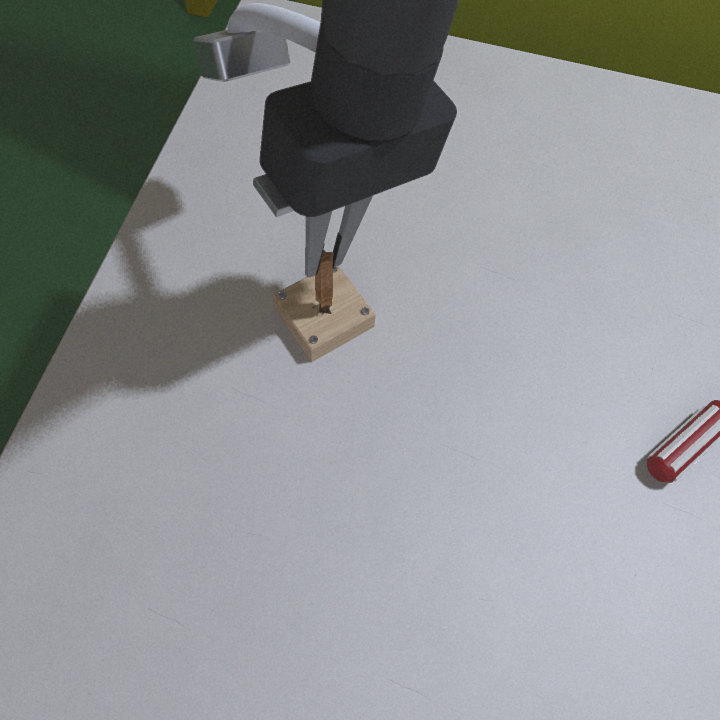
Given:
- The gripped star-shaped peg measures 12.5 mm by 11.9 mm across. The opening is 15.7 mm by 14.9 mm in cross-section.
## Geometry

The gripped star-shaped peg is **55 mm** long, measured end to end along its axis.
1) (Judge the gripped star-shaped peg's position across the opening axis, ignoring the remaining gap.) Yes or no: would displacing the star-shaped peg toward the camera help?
No
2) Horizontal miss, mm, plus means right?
2 mm
